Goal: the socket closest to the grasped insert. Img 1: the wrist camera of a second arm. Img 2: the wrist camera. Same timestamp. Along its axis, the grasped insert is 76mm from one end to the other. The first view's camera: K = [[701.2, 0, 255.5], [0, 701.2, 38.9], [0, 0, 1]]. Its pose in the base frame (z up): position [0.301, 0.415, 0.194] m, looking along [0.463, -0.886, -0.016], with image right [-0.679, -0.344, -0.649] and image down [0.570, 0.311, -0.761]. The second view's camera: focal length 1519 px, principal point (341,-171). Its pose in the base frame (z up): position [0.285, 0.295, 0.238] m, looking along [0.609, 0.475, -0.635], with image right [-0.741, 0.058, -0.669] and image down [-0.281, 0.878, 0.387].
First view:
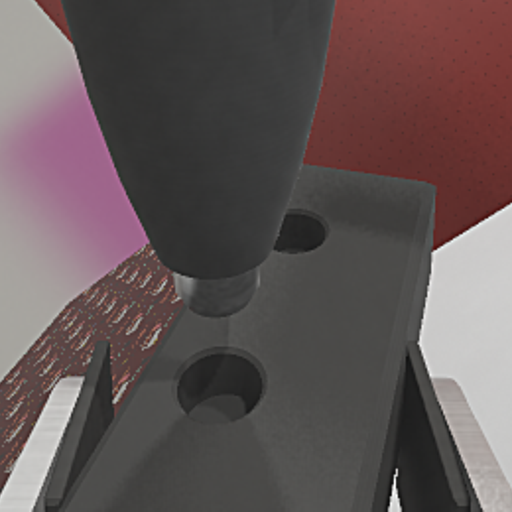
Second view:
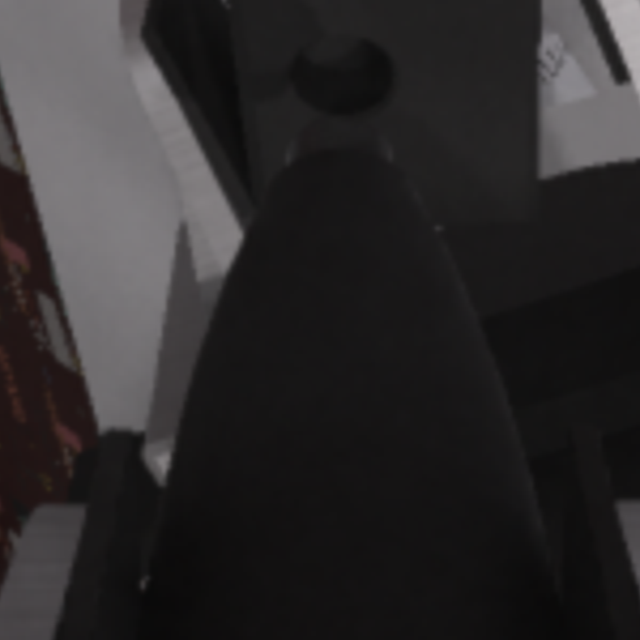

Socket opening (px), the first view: (219,383)
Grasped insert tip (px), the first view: (217,292)
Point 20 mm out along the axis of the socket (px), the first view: (204,204)
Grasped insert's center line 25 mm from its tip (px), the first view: (203,37)
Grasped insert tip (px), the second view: (338,147)
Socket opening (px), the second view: (342,80)
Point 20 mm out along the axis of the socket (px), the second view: (343,278)
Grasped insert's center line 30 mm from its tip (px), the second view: (347,520)
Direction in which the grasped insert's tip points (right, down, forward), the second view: [-0.02, -0.51, 0.86]
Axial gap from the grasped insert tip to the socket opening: 9.2 mm
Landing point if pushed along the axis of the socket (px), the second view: (338,63)
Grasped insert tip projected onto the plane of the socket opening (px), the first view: (224,369)
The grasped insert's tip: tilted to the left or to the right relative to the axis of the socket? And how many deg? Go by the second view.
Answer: Left, 1°
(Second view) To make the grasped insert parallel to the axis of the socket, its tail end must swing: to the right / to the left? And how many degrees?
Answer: Left, 1°
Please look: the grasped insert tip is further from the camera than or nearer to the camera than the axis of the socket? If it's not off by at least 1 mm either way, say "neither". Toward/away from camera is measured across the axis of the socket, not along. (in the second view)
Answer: Nearer
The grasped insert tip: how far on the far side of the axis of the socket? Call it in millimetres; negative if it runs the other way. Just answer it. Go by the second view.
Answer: -1.6
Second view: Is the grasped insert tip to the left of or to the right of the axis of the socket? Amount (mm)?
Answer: Left, 0.3 mm
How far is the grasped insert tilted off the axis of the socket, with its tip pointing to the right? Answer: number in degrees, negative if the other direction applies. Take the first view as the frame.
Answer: -1
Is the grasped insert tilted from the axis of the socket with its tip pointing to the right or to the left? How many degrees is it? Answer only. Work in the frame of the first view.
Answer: Left, 1°
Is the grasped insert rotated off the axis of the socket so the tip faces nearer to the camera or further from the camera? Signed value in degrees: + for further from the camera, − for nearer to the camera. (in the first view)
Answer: 0
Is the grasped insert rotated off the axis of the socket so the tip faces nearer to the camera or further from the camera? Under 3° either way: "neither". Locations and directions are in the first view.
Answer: neither
